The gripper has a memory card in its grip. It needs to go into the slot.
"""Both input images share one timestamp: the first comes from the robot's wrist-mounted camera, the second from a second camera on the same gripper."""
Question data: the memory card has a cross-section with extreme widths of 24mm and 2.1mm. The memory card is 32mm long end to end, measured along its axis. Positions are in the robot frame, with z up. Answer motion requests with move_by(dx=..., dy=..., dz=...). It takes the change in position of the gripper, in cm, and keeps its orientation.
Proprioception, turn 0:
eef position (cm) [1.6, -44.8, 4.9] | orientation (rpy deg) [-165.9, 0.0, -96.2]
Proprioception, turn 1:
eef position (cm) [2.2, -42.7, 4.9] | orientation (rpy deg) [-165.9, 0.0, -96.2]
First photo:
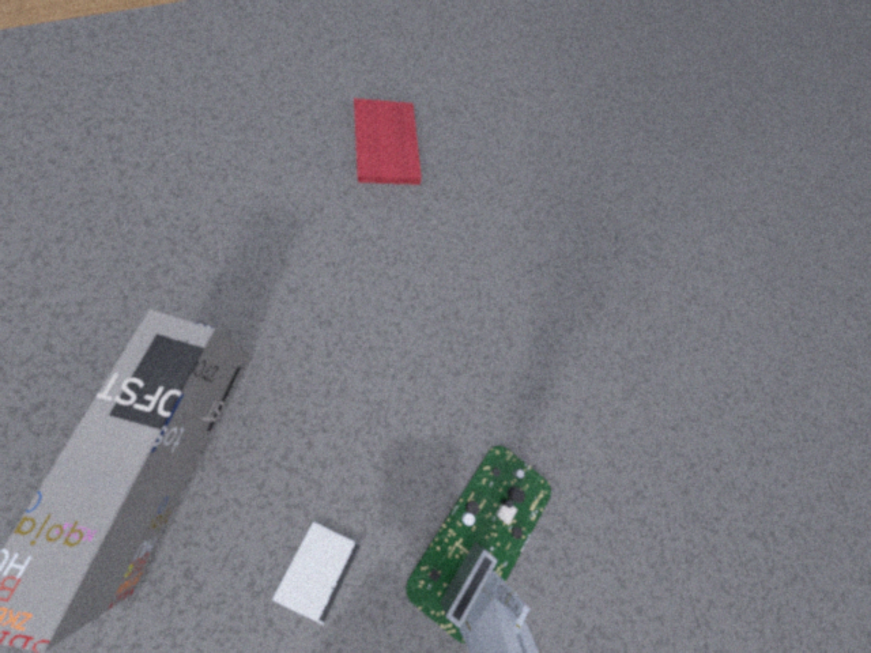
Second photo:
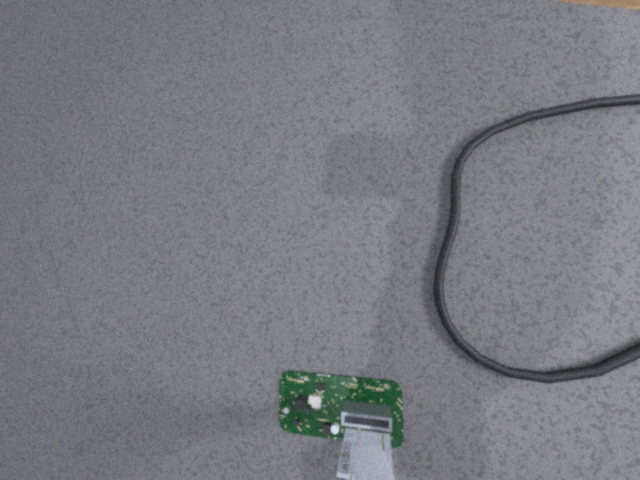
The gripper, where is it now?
[2.2, -42.7, 4.9]
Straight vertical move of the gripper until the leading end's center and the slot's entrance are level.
move_by(dx=0.0, dy=0.0, dz=-1.0)
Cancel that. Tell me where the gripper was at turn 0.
[1.6, -44.8, 4.9]
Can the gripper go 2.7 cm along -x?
move_by(dx=-2.7, dy=0.0, dz=0.0)
